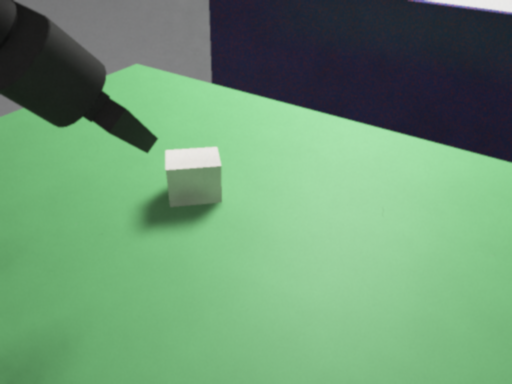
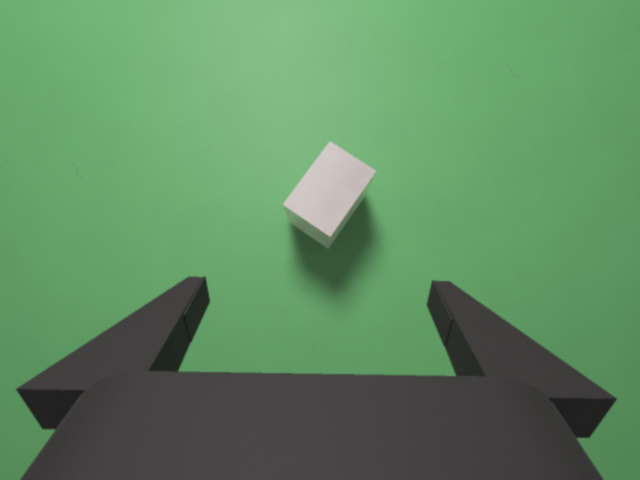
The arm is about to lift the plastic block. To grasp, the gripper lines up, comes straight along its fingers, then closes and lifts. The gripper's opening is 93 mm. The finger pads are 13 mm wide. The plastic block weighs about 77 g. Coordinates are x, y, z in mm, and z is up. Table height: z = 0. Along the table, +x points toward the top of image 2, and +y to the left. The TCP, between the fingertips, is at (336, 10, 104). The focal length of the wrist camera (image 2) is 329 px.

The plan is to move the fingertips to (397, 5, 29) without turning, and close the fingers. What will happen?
It's held firmly, and lifts cleanly.
